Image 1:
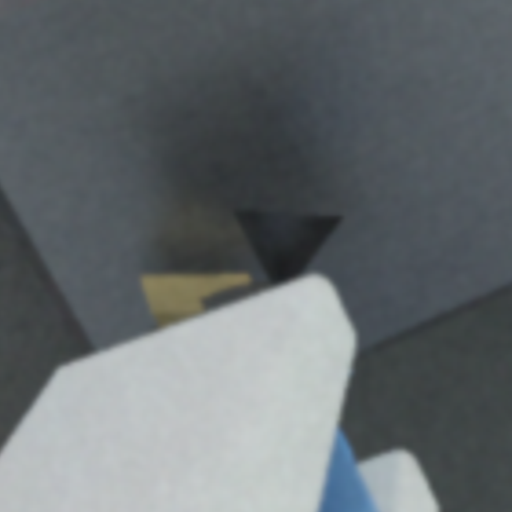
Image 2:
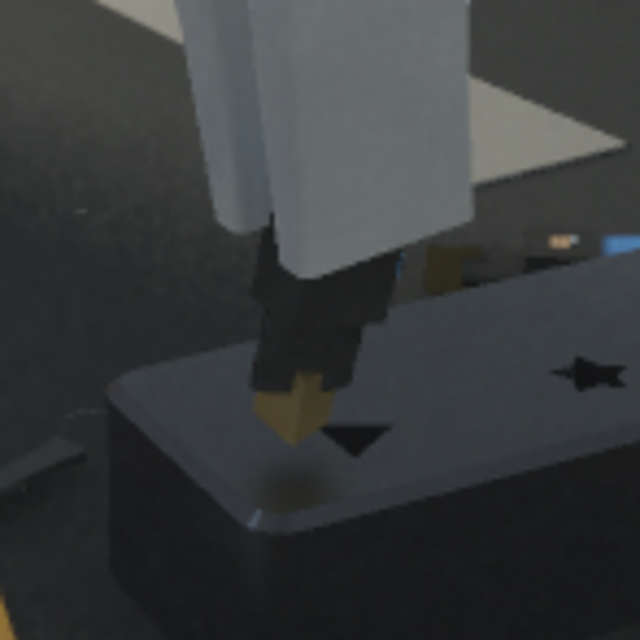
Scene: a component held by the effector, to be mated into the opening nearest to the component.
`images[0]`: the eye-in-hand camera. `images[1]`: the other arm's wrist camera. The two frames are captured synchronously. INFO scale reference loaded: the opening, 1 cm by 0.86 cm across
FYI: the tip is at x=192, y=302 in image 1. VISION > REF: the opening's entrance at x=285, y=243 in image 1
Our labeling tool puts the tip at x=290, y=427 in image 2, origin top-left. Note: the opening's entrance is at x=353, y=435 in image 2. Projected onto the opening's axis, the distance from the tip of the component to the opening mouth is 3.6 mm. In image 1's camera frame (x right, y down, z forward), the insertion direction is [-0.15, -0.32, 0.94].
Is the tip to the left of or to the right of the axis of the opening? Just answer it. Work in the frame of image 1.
Left

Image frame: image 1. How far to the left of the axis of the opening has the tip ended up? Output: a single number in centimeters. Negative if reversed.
0.80

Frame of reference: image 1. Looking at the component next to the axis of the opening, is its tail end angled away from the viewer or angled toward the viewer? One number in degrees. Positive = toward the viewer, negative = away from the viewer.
3

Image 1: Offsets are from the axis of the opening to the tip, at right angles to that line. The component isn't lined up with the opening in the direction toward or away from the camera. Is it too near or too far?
Too far

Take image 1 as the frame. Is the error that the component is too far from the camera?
Yes
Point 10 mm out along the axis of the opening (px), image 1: x=287, y=288
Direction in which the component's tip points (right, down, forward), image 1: [-0.32, -0.28, 0.91]
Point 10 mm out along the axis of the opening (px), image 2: x=356, y=364
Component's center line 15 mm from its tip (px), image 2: x=315, y=317
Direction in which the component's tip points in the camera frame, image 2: [-0.08, 0.89, 0.45]
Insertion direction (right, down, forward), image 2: [0.09, 0.88, 0.47]
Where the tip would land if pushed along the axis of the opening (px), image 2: x=290, y=452
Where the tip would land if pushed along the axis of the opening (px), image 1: x=193, y=286

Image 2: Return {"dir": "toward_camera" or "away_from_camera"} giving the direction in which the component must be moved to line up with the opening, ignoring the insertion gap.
{"dir": "away_from_camera"}
